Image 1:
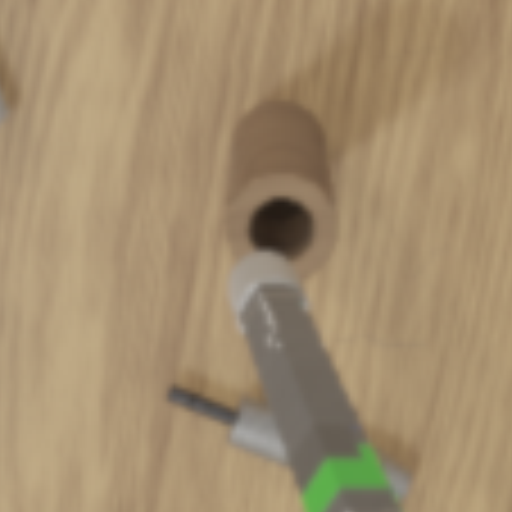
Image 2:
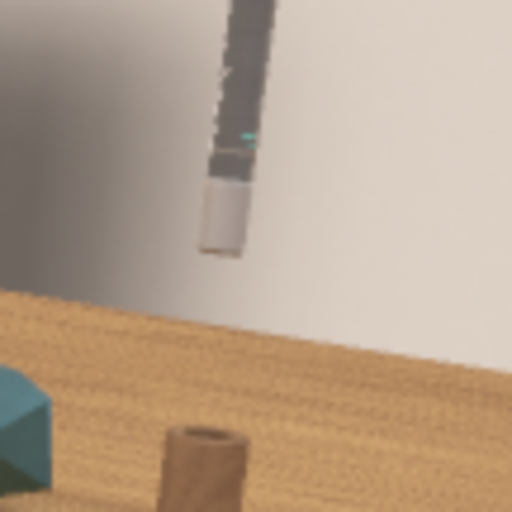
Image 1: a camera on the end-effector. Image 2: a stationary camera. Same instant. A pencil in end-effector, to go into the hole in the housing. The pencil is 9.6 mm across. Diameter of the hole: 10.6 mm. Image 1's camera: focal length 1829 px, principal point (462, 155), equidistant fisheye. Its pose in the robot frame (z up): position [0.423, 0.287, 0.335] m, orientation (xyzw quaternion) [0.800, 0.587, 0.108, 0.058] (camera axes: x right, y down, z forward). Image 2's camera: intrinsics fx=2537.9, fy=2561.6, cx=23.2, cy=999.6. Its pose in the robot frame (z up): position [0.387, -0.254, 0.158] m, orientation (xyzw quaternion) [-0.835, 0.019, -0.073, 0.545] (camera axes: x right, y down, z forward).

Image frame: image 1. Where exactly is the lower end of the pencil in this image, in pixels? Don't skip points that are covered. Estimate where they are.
(262, 284)
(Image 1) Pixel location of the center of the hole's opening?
(281, 229)
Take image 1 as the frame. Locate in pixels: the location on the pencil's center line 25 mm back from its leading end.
(285, 341)
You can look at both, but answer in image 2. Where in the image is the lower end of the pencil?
(219, 255)
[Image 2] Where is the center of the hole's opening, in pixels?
(208, 433)
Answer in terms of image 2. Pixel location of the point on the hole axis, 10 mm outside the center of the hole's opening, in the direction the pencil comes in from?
(214, 384)
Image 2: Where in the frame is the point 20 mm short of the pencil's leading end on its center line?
(233, 150)
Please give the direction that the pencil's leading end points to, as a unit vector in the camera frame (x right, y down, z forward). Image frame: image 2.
[-0.12, 0.95, 0.29]
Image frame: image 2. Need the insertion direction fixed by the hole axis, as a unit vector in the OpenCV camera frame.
[-0.10, 0.91, 0.40]
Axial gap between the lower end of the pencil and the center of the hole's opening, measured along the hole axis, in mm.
35.7 mm
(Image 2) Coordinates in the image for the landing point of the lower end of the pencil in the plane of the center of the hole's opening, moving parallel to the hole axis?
(196, 434)
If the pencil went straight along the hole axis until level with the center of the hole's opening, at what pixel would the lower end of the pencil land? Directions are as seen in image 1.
(262, 217)
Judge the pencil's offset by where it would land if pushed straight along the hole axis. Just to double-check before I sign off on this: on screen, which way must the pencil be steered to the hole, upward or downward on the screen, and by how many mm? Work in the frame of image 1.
Downward, 2.0 mm
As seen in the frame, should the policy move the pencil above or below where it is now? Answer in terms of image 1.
Below
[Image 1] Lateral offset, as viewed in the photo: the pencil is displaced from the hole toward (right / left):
Left
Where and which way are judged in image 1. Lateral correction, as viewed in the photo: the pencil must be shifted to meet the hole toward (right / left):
Right
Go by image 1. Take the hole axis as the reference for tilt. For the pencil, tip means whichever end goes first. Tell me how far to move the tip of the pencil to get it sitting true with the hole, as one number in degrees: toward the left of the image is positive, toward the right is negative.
-6.5°
